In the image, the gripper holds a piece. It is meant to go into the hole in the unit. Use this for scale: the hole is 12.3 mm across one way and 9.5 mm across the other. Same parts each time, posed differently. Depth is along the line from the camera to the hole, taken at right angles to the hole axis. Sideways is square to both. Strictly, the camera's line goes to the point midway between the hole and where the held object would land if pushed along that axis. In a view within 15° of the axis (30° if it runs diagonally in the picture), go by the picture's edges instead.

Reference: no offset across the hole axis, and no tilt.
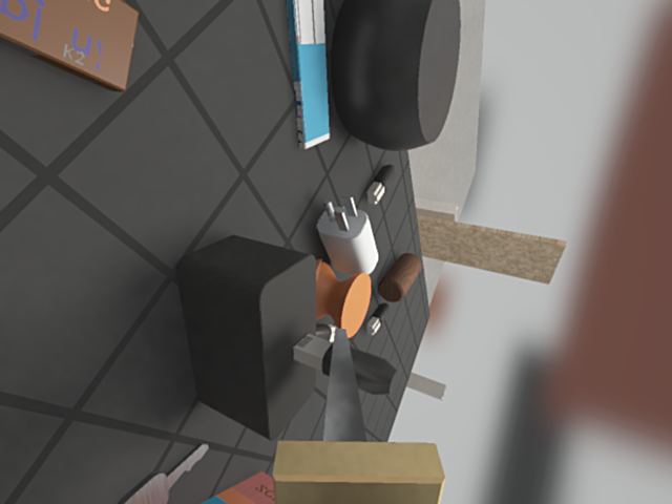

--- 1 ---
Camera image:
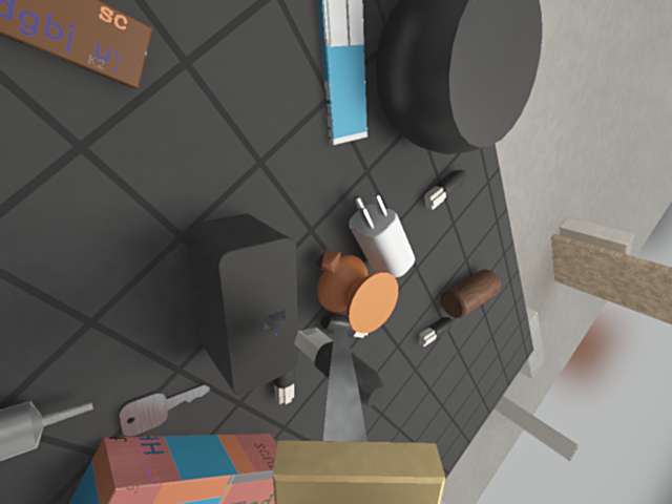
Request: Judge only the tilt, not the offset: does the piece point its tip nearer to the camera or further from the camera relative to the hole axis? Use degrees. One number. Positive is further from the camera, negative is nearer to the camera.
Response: -6
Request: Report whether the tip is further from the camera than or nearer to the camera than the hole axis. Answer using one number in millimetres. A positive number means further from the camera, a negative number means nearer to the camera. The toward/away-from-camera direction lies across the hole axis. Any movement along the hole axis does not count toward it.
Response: 1.7
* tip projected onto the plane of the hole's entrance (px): (282,314)

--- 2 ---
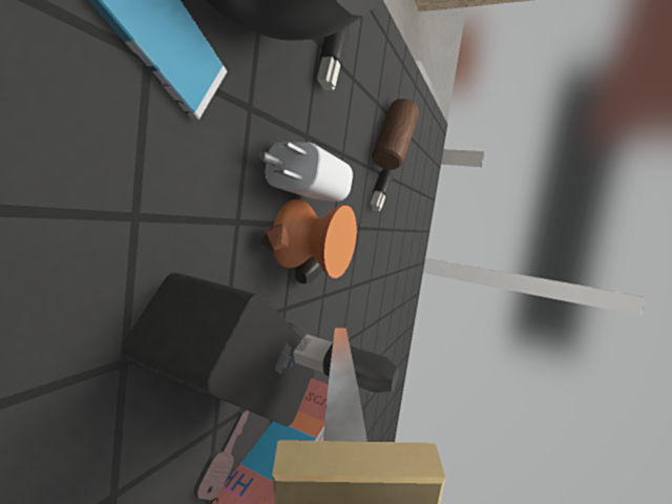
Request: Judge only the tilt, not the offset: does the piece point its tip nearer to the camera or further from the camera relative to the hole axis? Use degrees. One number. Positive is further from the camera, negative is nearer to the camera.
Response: 0
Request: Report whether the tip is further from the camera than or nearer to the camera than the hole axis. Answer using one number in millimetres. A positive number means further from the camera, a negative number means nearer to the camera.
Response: 1.9
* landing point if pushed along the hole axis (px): (290,344)

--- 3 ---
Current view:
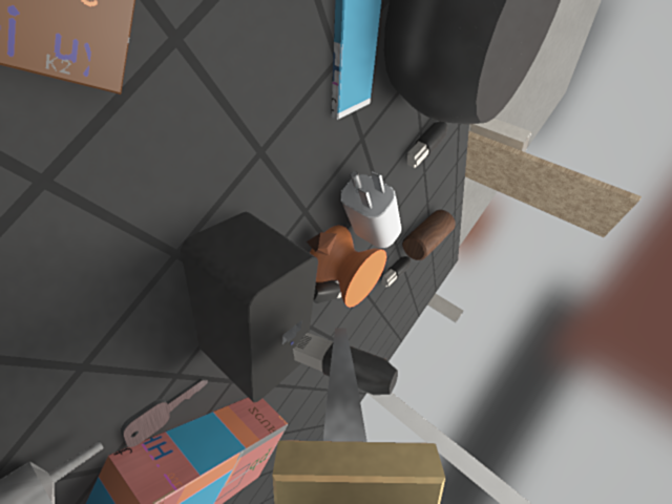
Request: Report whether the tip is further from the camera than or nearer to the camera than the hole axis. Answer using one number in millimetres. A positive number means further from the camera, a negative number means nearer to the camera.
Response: -4.6
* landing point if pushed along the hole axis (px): (285,333)

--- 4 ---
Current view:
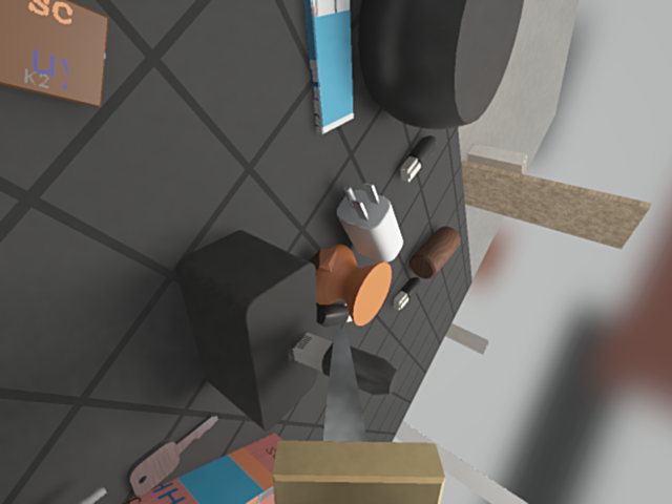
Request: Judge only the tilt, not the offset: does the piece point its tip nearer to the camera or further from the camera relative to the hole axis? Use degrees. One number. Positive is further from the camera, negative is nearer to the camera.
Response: -2
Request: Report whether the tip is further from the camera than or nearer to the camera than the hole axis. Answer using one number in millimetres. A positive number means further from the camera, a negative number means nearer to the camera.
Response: -1.0
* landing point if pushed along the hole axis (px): (298,344)

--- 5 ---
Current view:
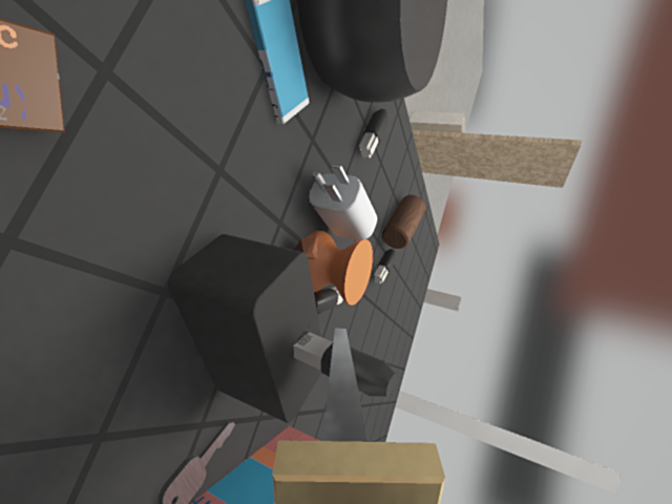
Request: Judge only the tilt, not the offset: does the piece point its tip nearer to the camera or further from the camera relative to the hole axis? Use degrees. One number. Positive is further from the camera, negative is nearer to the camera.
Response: 3
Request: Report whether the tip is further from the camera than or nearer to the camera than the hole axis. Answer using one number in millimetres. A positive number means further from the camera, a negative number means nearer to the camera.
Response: -2.1
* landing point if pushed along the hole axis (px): (299,343)
